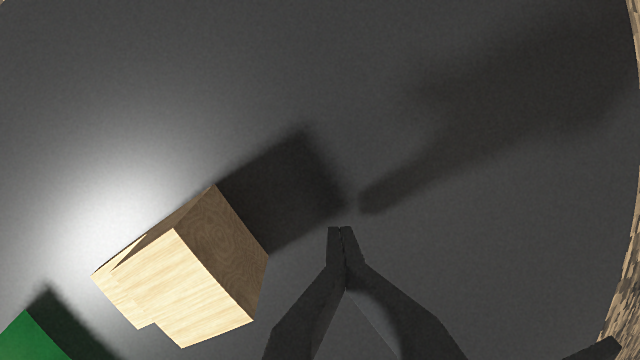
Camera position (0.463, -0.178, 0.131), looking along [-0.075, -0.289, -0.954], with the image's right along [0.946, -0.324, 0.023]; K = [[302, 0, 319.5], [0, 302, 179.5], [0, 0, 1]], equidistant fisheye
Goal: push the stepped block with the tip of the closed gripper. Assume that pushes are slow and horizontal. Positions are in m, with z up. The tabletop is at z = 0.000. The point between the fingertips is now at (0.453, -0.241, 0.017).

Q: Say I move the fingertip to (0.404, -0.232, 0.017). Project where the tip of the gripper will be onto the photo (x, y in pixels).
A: (227, 253)

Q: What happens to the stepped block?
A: It slides along with almost no turn.

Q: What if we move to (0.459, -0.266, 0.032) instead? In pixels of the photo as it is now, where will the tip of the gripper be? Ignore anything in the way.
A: (371, 299)
